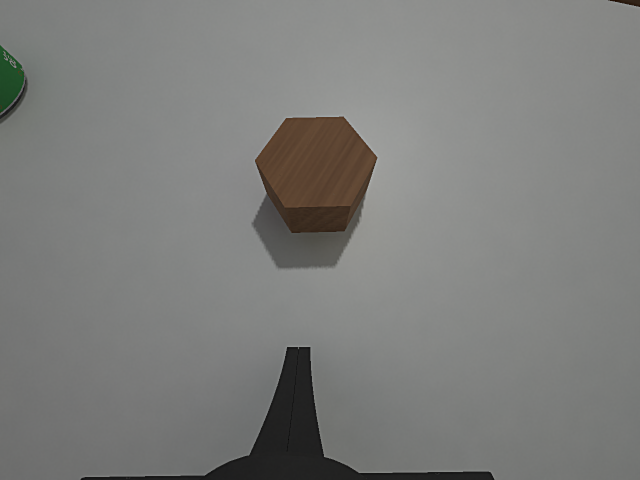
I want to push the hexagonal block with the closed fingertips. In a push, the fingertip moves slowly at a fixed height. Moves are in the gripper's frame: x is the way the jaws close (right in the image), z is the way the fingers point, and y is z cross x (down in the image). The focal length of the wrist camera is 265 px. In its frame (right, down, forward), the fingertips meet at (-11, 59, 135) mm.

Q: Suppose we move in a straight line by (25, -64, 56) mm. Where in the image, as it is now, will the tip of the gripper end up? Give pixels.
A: (341, 205)

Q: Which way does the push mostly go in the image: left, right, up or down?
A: up

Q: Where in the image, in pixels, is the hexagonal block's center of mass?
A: (316, 177)

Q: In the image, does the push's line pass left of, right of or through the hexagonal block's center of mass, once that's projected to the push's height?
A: Right of it

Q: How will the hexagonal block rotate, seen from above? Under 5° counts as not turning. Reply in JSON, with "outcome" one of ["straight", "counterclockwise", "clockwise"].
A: {"outcome": "counterclockwise"}
